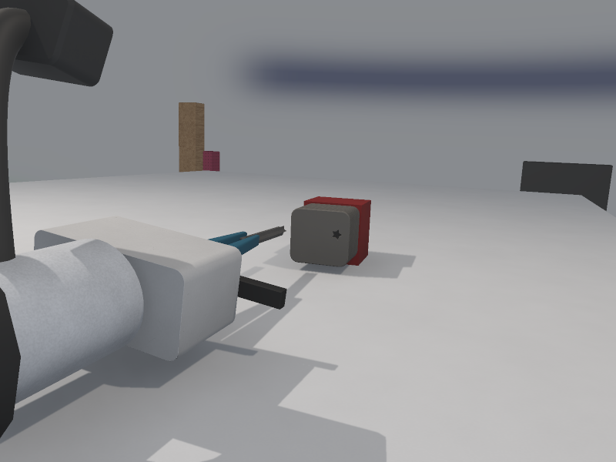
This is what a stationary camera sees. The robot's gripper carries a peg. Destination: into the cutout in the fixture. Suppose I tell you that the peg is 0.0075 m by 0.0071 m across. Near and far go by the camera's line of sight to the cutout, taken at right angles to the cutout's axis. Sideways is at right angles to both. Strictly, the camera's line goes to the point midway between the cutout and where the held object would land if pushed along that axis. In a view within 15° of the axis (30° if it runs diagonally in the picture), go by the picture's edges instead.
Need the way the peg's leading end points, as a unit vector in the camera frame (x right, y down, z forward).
[0.29, -0.11, 0.95]

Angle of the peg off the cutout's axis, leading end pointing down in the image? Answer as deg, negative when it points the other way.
+2

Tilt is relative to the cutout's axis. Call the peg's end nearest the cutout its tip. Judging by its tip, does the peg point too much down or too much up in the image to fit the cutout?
down

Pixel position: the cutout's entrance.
(336, 234)

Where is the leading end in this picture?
(282, 230)

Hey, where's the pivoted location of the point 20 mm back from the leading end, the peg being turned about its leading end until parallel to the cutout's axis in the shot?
(272, 234)

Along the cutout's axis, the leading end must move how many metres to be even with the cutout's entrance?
Can't tell exactly at this size: roughly 0.0000 to 0.0250 m. A closer look would settle it.

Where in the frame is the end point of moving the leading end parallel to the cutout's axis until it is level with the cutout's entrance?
(286, 228)

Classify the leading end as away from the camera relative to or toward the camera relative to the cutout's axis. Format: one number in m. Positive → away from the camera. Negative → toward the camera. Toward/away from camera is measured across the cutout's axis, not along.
+0.0342
